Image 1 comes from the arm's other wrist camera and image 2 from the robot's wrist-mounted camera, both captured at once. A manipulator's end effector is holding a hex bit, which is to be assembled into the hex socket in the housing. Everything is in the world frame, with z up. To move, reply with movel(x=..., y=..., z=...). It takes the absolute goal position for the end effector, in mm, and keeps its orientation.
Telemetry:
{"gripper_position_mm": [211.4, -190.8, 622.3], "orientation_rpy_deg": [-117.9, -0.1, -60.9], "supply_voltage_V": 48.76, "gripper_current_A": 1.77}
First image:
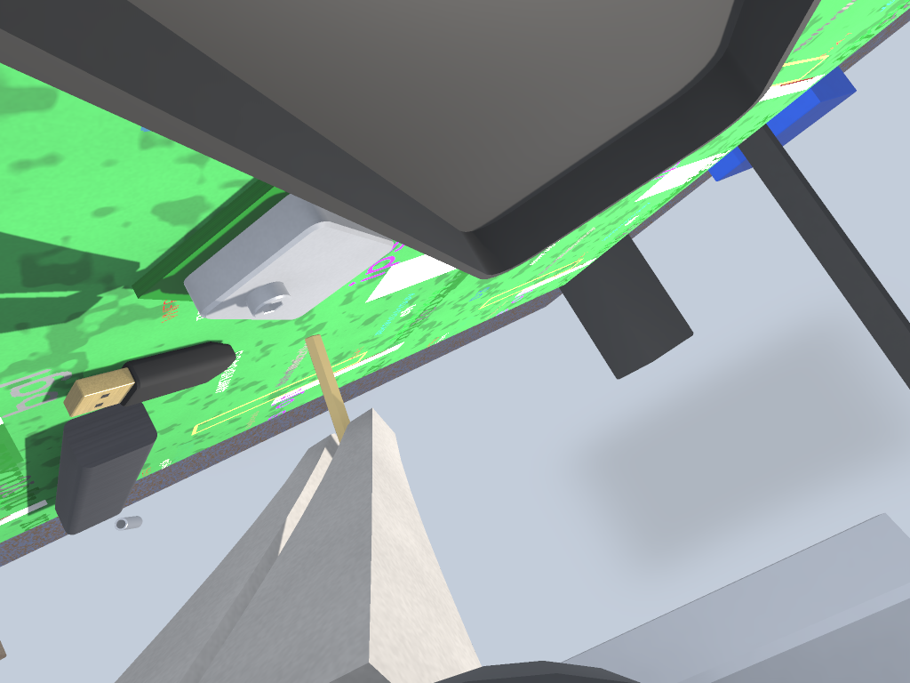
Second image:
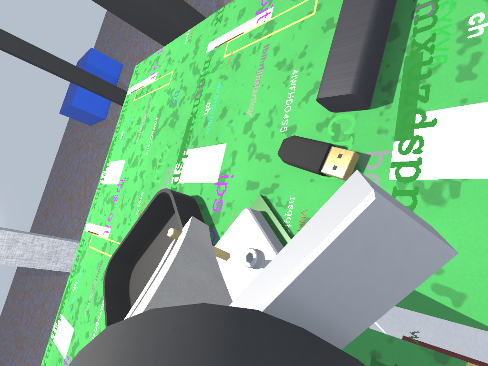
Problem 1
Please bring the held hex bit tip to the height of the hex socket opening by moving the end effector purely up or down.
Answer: movel(x=211.4, y=-190.8, z=612.9)

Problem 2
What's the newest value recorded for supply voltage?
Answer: 48.76 V
